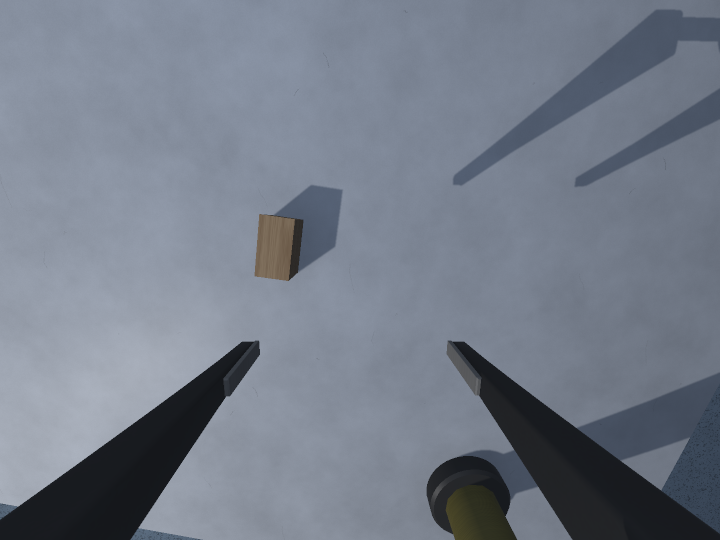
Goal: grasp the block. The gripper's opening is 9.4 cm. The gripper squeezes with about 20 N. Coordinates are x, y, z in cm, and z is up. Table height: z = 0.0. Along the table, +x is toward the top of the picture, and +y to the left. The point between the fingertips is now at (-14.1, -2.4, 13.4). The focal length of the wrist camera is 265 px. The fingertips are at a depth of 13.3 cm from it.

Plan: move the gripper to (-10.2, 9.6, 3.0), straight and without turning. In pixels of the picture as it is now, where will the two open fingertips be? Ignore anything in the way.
(158, 247) and (269, 248)

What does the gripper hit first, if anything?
The block

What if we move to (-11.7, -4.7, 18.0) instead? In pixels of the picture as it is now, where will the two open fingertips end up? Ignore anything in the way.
(275, 342) and (568, 342)

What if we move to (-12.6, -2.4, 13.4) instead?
(257, 317) and (448, 318)
